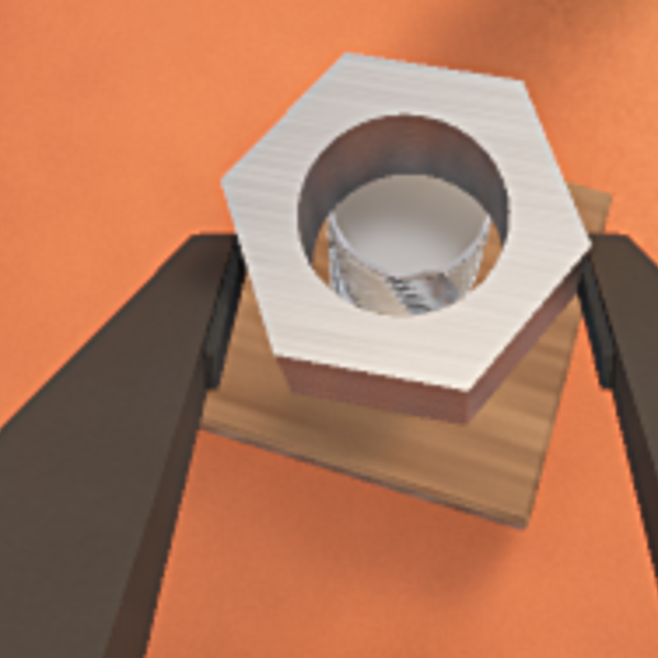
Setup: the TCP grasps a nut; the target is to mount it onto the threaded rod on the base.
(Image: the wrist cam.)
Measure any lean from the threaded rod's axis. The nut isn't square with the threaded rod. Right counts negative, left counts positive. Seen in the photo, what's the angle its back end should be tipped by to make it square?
-4°

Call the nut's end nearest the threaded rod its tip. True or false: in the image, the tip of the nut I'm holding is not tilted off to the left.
True

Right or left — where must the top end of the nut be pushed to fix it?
It must be pushed to the right.

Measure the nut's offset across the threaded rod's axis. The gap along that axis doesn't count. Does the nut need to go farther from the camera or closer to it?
Farther from the camera, by 9.3 mm.

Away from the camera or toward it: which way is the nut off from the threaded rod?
toward

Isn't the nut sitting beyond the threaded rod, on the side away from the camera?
No

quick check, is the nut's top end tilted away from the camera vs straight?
yes
